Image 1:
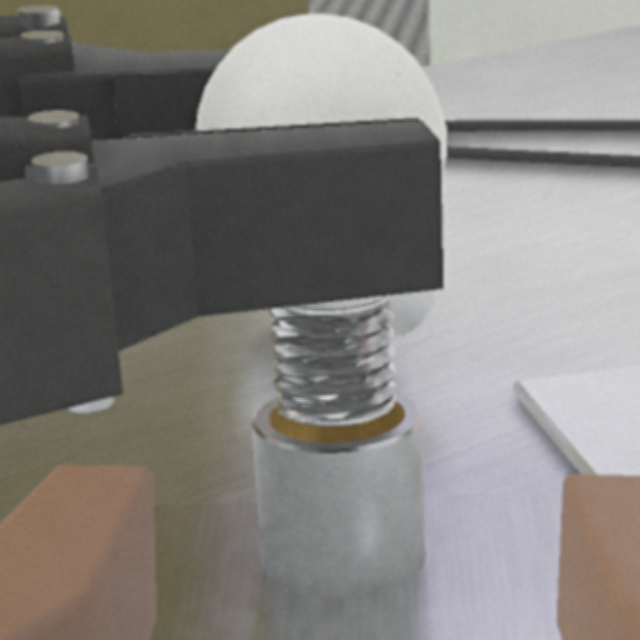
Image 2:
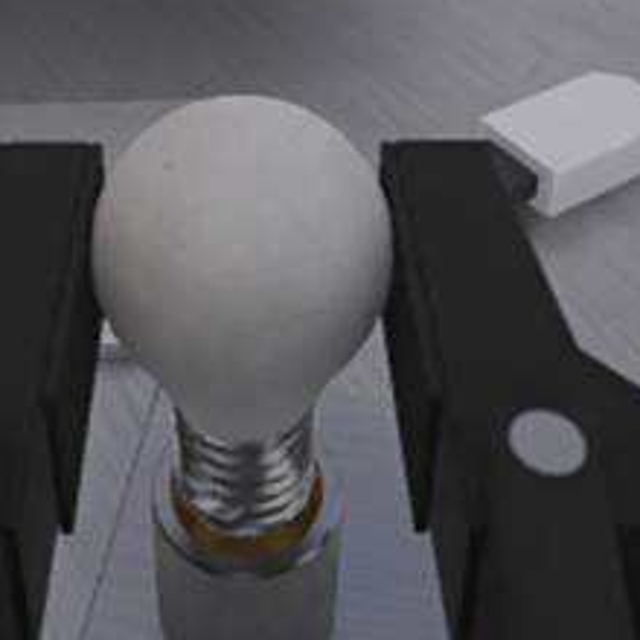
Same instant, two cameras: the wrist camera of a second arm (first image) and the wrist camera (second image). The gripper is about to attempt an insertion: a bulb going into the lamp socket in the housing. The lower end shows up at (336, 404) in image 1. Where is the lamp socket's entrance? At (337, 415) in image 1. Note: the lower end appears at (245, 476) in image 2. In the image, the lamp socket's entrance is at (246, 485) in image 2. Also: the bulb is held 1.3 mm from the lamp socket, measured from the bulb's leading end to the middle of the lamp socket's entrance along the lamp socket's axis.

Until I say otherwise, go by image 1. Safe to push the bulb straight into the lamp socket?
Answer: Yes. It's lined up and straight, so slide it straight in.
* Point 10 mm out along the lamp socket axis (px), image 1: (332, 333)
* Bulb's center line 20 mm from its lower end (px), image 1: (327, 235)
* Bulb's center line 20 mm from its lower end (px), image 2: (243, 331)
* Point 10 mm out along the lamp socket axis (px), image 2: (246, 416)
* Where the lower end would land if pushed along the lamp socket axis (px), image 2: (245, 485)
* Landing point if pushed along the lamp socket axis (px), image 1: (336, 414)
